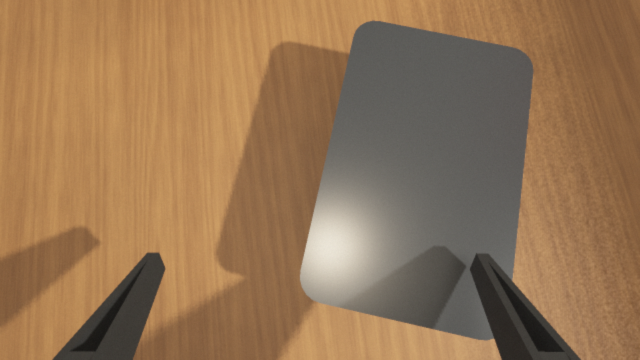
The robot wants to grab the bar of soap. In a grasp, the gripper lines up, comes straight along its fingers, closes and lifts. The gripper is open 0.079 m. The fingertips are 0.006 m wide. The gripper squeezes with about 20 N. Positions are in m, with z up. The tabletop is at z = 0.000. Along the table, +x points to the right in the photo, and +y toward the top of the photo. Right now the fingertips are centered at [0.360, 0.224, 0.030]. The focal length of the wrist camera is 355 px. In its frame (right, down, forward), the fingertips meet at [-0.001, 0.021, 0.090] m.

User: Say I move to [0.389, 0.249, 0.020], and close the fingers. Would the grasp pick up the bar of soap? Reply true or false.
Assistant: true

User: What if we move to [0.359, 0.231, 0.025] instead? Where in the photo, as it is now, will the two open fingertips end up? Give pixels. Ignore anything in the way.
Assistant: [168, 236] and [457, 236]

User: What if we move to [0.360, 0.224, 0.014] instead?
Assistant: [185, 260] and [450, 260]
